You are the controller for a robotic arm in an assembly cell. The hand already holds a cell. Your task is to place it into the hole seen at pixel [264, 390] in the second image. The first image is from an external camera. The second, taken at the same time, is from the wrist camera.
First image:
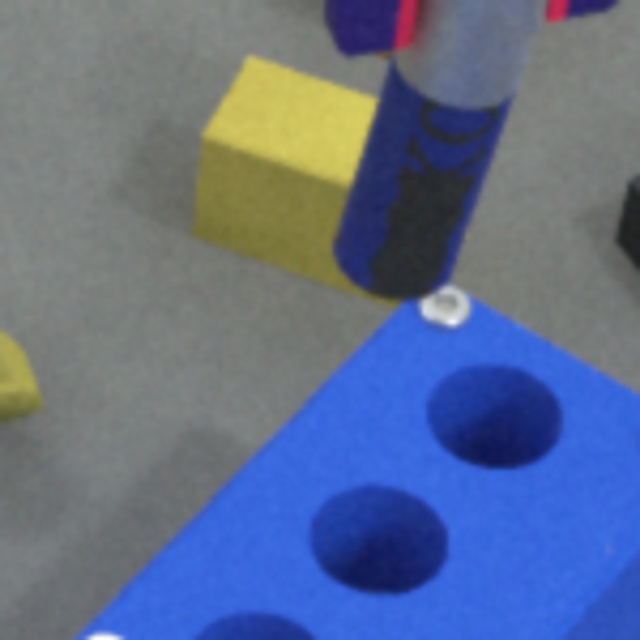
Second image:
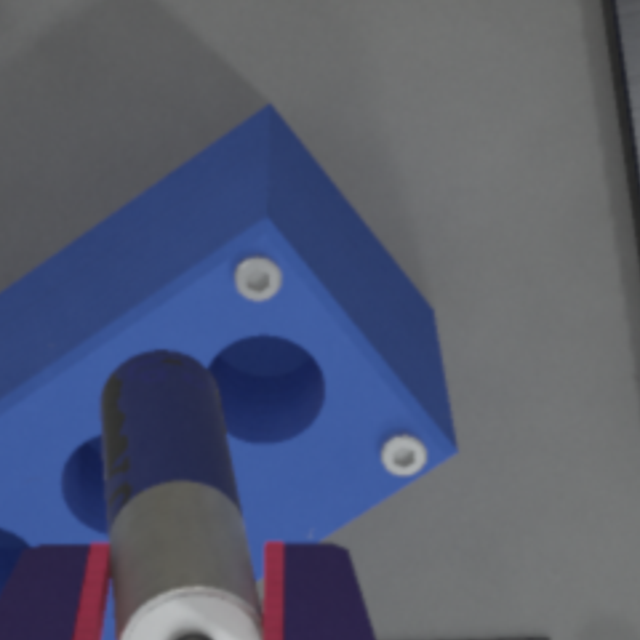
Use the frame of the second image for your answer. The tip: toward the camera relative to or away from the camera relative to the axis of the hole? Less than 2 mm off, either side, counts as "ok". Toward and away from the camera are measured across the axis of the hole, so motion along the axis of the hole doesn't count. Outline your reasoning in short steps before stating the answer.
The second image: tip at x=159, y=401, hole at x=264, y=390
The first image: tip at x=392, y=258, hole at x=494, y=416
Let g be the gap along the axis, d the offset away from the second image's camera, and s the offset to the right in the second image
s ≈ -13.0 mm
In the second image it looks 1.6 mm out along the axis: 0.47 g + 0.88 d + 0.05 s = 1.6
In the first image it looks 15.6 mm out along the axis: 0.66 g - 0.69 d + 0.29 s = 15.6
Solving: g = 20.5 mm, d = -8.4 mm
Final answer: Toward

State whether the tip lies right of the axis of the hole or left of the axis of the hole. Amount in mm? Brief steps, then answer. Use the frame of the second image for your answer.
Tip at x=159, y=401, hole at x=264, y=390
Gap along the axis ≈ 20.5 mm
Pushed straight in, it lands at x=170, y=326
Its miss has a component of 98.8 px left
Scale that way ≈ 7.58 px/mm
Offset = 98.8 / 7.58 = 13.0 mm
Final answer: 13.0 mm left

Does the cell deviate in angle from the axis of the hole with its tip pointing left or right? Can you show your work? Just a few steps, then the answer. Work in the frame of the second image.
Tip at x=159, y=401
30 mm back along its center line: x=177, y=537
If it were straight, that would be at x=139, y=538
The difference has a component of 37.4 px right
At about 9.58 px/mm, that's 37.4 / 9.58 = 3.9 mm
Its rear end leans asin(3.9 / 30) = 7° that way, so its tip points left
Final answer: Left
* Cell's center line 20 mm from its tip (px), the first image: x=434, y=132
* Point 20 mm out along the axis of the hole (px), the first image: x=518, y=302
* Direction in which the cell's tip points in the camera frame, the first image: [-0.15, 0.54, 0.83]
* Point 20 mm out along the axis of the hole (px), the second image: x=261, y=467
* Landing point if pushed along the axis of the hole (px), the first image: x=373, y=376
